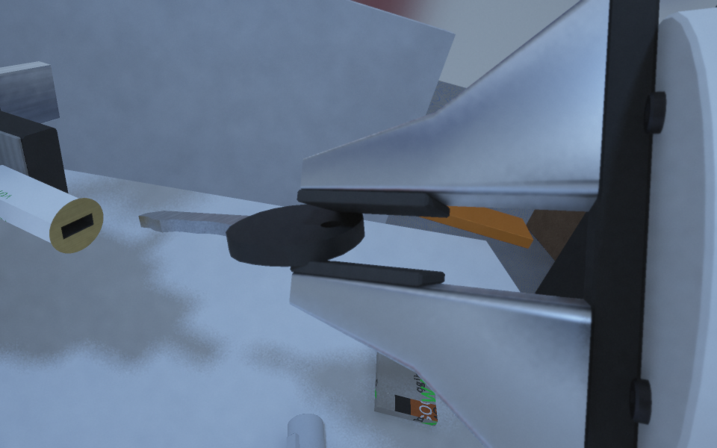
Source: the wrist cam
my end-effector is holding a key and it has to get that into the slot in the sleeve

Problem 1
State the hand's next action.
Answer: Tilt the key's rear end 13 degrees down in the image and 14 degrees away from the camera, pivoting on its tip. Turn it 7 degrees counterclockwise, as seen from its rear end. Shift the key 7.1 mm down in the image and 5.5 mm toward the camera. Then slide it straight in.
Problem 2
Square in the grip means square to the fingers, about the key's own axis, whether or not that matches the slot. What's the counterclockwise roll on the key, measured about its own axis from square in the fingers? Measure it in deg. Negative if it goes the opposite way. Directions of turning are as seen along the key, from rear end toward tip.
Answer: +23
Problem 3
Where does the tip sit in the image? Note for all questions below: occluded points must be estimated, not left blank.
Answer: (143, 220)
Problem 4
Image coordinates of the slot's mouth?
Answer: (77, 225)
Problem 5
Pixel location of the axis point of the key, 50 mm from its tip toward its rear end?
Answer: (334, 234)
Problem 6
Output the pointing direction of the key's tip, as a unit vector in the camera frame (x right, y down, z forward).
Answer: [-0.91, -0.06, 0.40]
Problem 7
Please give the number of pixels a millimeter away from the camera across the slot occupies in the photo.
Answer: 3.6
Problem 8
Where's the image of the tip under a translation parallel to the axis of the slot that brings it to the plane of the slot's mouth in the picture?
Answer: (111, 206)
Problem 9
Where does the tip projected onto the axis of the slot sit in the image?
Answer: (111, 241)
